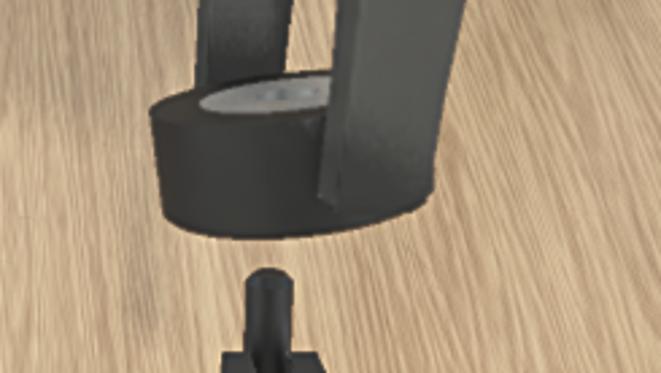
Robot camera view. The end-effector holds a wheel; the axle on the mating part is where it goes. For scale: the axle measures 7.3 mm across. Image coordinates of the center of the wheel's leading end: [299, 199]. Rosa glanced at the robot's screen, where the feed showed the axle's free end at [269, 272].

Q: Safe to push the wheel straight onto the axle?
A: No. Tilt the wheel's rear end 8° to the right, pivoting on its leading end. Shift the wheel 4 mm to the left and 8 mm away from the viewer. Then push it straight on.

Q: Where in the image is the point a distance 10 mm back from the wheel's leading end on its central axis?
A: [291, 127]

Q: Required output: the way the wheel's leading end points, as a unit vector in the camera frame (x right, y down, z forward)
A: [0.12, 0.96, 0.24]

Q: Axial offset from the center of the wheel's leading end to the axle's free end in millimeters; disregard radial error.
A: 13 mm

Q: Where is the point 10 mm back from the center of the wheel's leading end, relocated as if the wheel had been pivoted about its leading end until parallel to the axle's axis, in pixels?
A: [301, 127]

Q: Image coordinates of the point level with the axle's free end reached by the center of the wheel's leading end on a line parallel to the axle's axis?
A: [295, 291]
